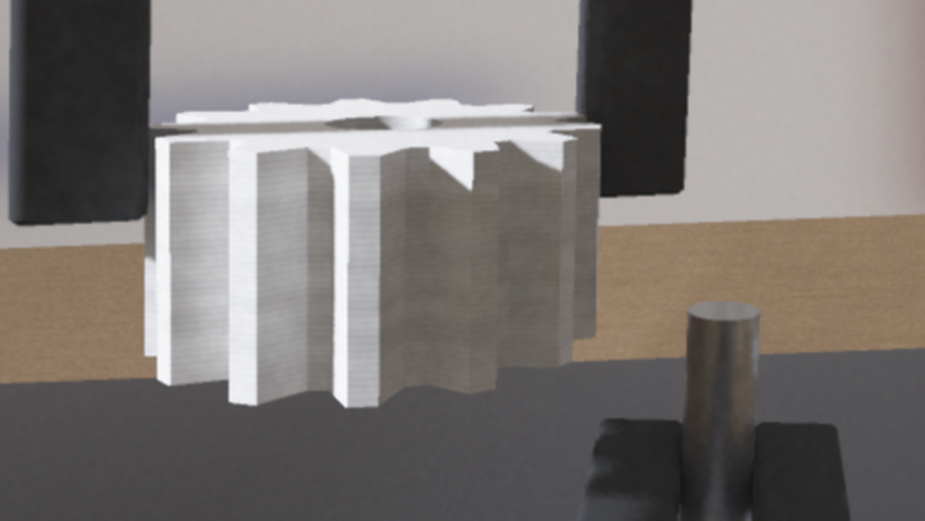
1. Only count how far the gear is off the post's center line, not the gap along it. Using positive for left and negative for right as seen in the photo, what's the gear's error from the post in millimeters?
+31 mm
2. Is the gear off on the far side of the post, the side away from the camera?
No
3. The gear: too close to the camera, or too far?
Too close
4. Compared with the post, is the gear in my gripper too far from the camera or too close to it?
It's too close to the camera.
